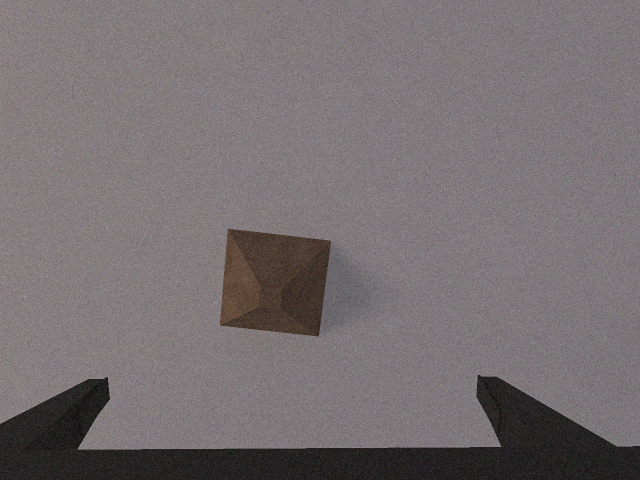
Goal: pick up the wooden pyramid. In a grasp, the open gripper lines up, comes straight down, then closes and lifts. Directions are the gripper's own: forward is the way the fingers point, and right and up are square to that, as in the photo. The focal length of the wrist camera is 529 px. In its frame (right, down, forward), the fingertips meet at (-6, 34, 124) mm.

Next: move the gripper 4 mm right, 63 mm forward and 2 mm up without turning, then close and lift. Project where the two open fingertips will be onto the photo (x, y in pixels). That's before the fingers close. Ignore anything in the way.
(189, 293) and (436, 291)

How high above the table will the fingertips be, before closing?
10 mm

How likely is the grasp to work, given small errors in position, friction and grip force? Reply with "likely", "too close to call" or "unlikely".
unlikely
